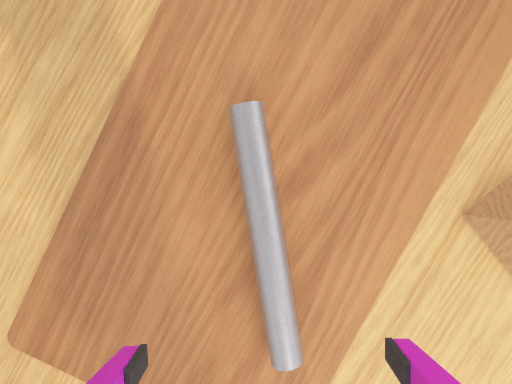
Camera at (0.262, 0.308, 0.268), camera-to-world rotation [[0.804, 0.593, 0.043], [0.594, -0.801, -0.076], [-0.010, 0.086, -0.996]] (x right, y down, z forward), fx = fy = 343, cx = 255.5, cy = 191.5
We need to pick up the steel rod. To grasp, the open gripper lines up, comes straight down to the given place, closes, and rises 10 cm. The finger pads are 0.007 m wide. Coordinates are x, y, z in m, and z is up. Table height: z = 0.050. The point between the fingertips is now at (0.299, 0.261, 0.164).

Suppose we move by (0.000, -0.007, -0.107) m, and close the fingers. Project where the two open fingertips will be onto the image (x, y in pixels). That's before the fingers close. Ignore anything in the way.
(196, 268) and (315, 264)

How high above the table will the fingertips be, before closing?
0.007 m

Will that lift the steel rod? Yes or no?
Yes
